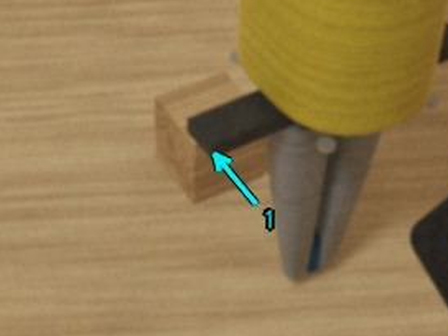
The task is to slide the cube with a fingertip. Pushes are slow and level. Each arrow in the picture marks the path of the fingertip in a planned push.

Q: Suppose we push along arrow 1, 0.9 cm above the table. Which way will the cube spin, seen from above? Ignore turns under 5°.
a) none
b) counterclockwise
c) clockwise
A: a
